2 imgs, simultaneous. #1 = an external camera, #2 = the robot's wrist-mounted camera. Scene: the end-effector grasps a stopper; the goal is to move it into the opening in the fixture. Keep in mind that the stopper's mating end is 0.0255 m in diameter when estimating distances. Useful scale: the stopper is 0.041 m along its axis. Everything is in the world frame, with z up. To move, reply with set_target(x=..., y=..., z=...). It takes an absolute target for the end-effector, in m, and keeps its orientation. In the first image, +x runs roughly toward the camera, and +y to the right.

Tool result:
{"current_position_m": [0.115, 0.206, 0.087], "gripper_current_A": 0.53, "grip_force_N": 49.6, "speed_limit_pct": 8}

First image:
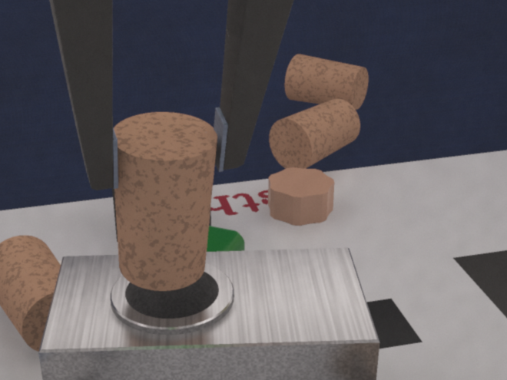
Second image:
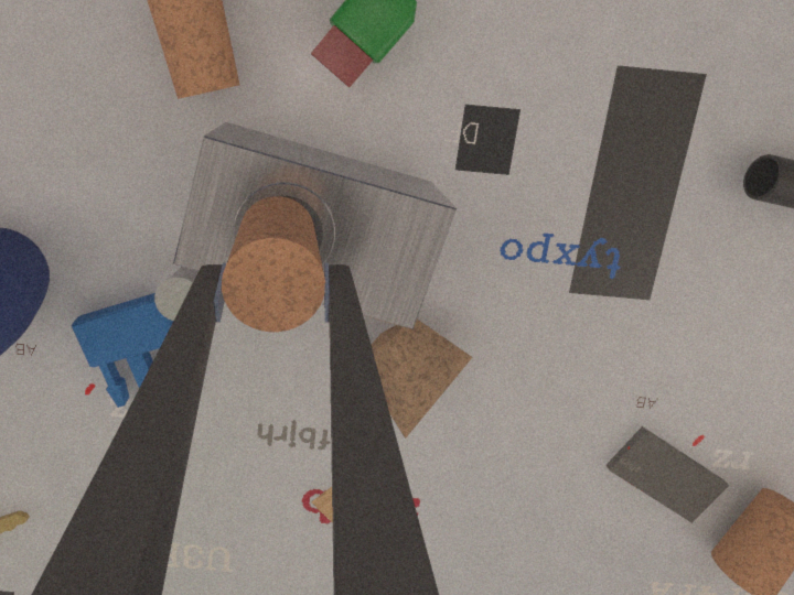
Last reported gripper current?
0.53 A

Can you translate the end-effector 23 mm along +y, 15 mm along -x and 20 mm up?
set_target(x=0.100, y=0.229, z=0.107)

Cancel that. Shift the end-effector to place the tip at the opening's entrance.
set_target(x=0.117, y=0.209, z=0.080)
